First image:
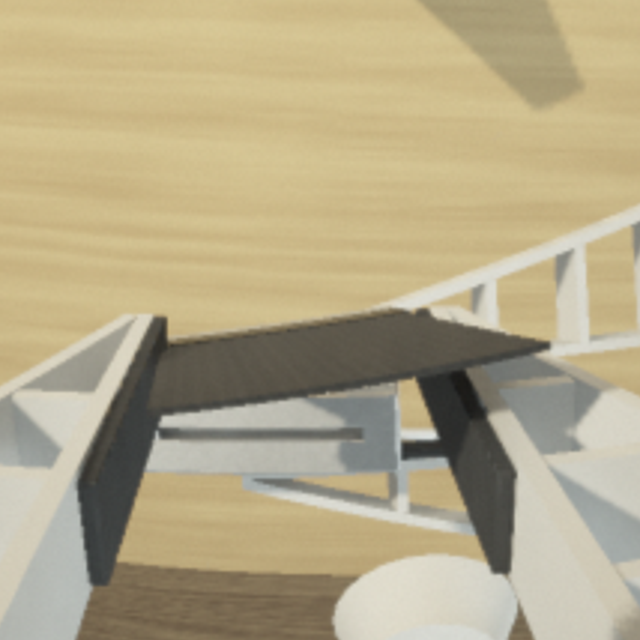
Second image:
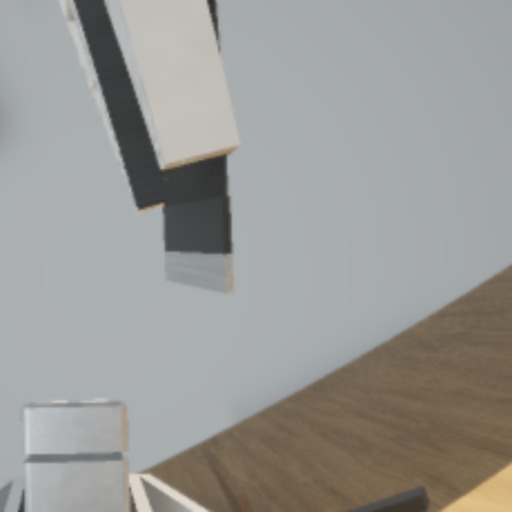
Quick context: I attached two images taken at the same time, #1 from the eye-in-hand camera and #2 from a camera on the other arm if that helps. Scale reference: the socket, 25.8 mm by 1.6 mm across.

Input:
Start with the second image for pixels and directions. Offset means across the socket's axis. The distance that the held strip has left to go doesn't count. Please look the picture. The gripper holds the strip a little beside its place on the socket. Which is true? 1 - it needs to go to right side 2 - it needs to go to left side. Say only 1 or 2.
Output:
2
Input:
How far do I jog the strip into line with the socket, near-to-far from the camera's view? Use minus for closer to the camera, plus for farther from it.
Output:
+3.4 mm
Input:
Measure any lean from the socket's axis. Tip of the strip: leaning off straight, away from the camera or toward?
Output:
Away
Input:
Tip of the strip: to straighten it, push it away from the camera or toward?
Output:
Toward
